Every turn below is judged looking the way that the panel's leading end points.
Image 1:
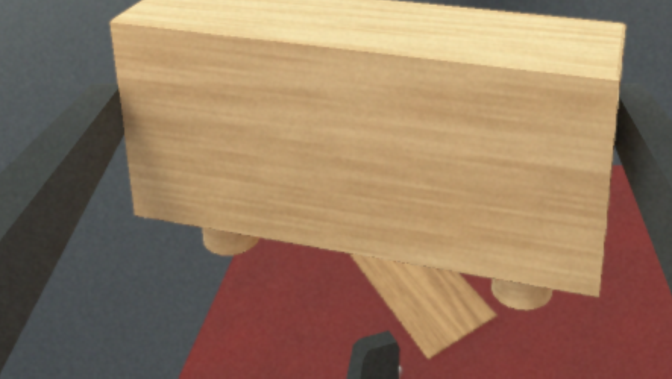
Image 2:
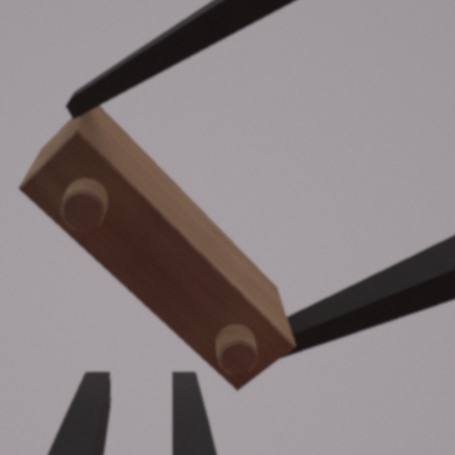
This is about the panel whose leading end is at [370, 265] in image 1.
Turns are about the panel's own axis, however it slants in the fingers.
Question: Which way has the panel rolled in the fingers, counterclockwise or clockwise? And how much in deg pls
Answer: 16 degrees clockwise
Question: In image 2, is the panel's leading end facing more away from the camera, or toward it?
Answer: Toward
